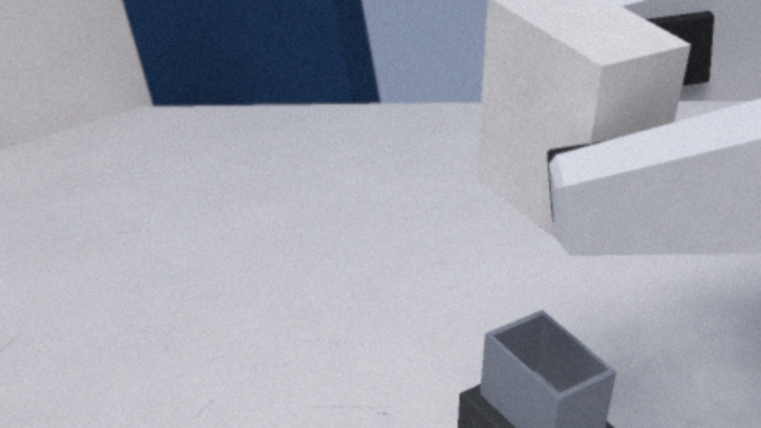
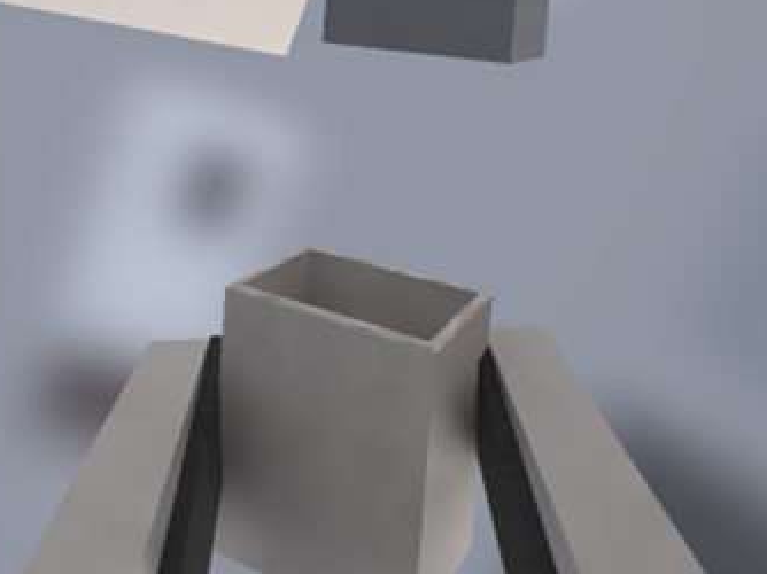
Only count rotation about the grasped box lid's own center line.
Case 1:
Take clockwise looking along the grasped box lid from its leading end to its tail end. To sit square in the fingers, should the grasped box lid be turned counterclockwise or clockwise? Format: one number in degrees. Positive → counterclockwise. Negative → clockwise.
+29
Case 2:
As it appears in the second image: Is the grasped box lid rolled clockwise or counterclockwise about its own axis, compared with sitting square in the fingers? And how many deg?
Clockwise, 29°
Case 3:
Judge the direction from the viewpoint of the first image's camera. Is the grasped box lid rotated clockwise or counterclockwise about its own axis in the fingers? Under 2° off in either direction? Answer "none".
Counterclockwise
